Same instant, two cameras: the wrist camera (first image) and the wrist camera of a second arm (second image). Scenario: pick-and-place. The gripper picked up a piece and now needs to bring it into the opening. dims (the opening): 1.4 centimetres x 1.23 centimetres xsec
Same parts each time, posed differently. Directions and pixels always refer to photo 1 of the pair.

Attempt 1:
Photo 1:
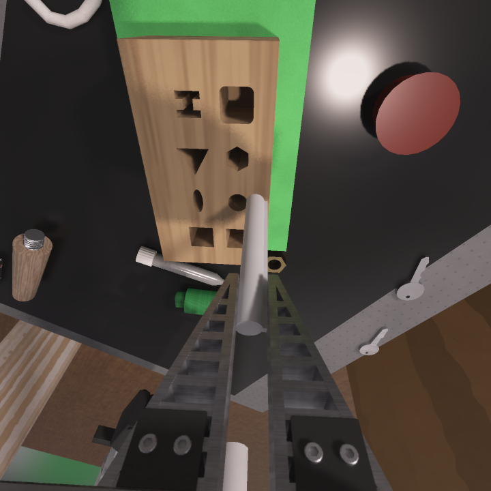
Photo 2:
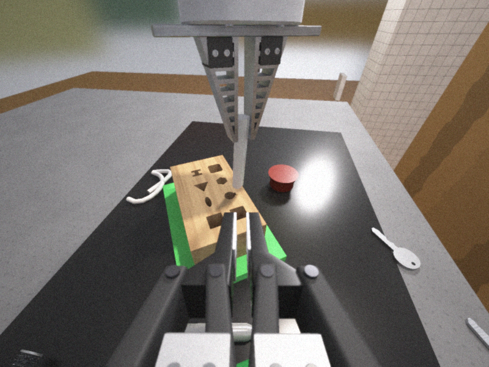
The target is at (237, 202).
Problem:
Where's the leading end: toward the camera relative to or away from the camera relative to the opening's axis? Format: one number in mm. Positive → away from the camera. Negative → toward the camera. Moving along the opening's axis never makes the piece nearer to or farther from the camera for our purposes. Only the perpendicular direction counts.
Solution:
-7
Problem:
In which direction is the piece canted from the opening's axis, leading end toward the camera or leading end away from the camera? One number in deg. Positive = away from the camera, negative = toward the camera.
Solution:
-5.7
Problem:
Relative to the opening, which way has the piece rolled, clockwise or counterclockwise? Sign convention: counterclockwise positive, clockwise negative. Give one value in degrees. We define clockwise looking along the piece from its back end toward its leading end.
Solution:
-7.4
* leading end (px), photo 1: (255, 201)
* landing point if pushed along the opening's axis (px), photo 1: (255, 196)

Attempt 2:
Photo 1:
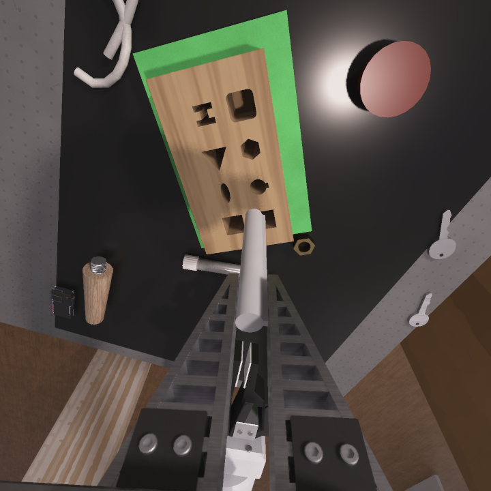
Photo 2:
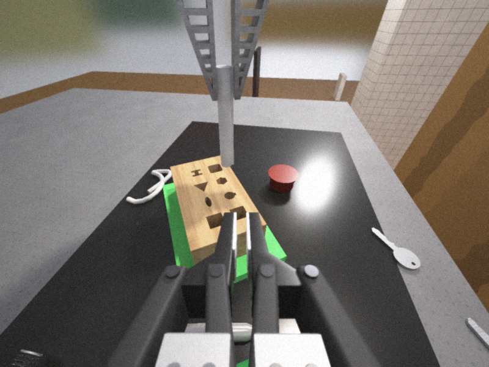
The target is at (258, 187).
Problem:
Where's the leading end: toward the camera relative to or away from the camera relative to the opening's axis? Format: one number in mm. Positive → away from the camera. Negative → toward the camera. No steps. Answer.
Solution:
+2
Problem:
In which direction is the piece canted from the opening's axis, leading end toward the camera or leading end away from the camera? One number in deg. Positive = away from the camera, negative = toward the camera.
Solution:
-1.3
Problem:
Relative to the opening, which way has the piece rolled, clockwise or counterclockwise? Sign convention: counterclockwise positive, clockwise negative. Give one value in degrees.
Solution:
-13.1
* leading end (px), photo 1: (253, 216)
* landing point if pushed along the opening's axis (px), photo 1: (255, 189)

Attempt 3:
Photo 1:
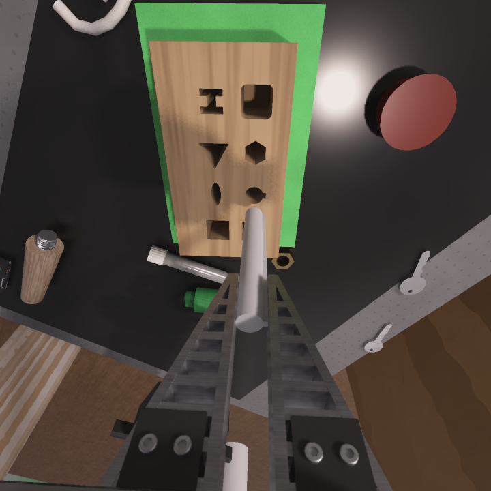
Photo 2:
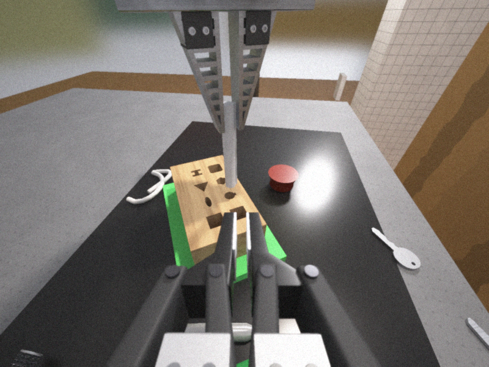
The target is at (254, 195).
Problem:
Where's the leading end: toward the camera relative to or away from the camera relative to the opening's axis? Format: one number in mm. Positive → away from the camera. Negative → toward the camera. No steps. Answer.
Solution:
+4
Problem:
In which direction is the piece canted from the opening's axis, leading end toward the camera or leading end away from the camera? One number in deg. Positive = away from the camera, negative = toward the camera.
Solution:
0.0
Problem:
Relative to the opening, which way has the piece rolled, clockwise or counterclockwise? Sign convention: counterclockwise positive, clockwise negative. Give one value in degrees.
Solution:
0.0
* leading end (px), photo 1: (253, 215)
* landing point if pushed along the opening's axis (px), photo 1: (254, 200)

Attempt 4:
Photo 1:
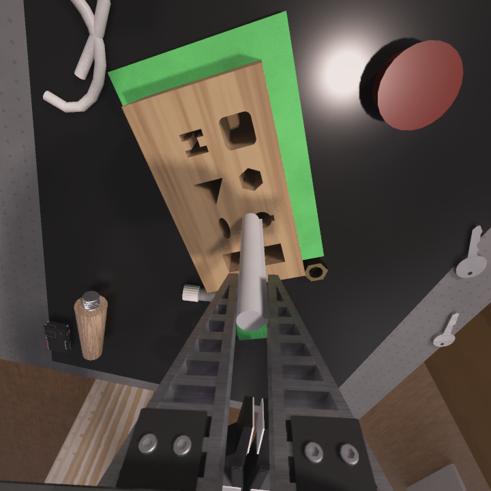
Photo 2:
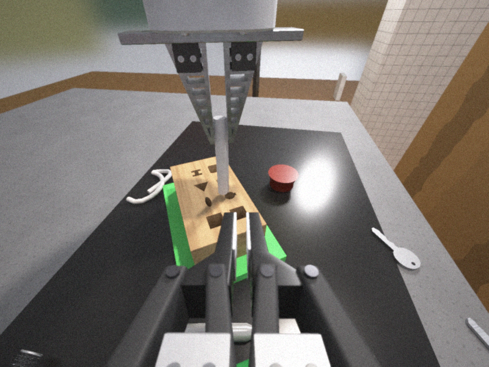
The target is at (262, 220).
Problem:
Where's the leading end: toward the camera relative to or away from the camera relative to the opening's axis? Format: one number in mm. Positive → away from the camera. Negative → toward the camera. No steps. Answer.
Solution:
-2
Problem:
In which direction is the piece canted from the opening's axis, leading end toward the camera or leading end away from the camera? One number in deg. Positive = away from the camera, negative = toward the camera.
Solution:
+2.8
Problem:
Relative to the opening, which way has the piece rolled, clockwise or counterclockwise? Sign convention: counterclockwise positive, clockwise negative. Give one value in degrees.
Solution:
-15.9
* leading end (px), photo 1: (250, 220)
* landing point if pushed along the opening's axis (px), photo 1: (250, 217)

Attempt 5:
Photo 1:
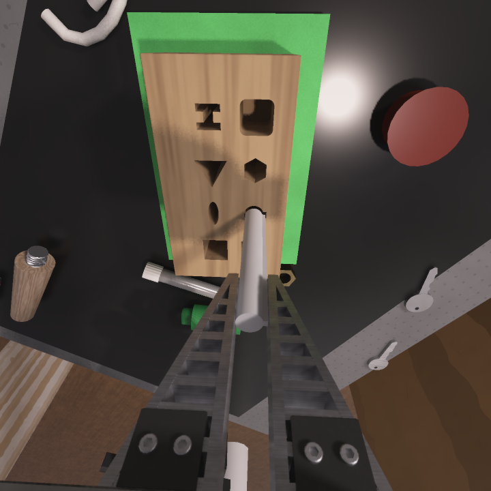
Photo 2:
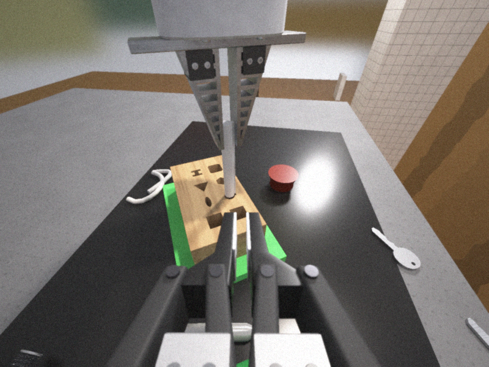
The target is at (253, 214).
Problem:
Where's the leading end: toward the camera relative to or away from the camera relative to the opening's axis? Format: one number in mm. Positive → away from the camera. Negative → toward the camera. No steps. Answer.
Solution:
0
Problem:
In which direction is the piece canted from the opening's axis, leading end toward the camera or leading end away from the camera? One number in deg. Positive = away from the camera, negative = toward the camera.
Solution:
0.0
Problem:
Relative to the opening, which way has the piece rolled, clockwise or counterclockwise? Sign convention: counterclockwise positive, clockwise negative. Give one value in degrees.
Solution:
0.0
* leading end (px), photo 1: (253, 216)
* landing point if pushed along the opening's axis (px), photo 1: (253, 214)

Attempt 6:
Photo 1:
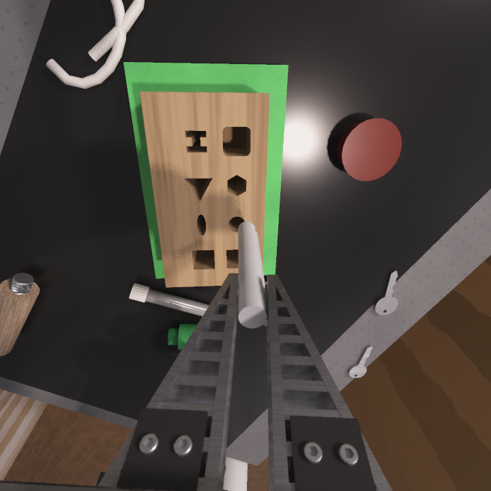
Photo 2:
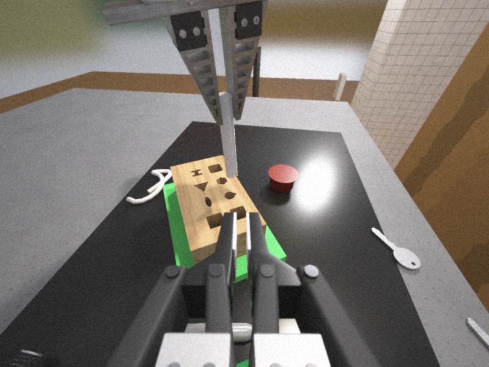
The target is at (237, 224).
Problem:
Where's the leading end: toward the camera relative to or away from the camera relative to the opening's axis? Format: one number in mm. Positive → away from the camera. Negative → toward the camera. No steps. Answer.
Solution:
-6
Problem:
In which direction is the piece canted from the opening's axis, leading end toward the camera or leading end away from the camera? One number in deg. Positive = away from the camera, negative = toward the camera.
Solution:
+0.7
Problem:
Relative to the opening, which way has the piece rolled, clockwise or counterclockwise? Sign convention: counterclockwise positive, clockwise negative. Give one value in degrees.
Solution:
-28.6
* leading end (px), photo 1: (246, 229)
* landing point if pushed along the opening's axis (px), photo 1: (244, 216)
